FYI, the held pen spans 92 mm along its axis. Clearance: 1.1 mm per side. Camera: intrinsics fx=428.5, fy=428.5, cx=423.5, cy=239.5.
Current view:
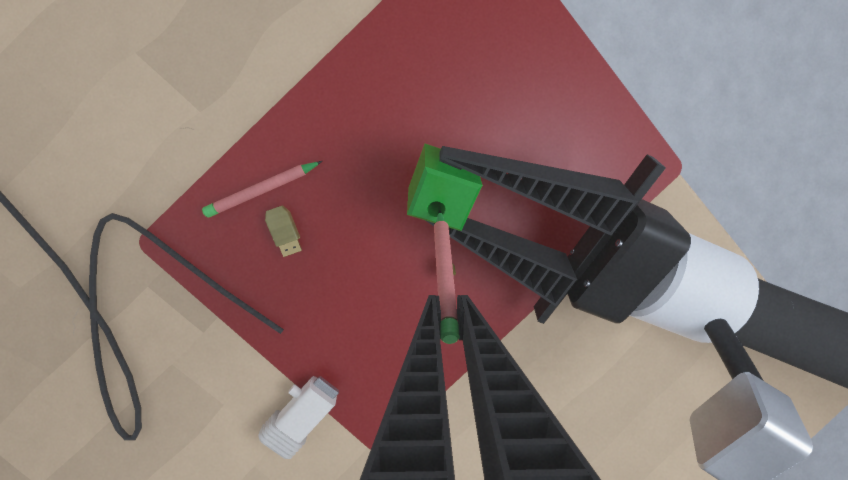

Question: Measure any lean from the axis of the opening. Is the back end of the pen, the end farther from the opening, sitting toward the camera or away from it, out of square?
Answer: Away from it
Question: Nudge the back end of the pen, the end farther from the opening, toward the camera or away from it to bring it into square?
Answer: Toward the camera
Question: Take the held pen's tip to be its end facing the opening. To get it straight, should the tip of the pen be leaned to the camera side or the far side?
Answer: Lean it 8° to the far side.
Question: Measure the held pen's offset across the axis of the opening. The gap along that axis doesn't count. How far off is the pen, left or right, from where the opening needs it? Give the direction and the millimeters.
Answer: 2.0 mm right
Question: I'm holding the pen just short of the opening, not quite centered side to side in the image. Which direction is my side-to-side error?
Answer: Rightward.
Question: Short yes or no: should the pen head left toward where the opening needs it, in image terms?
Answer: Yes
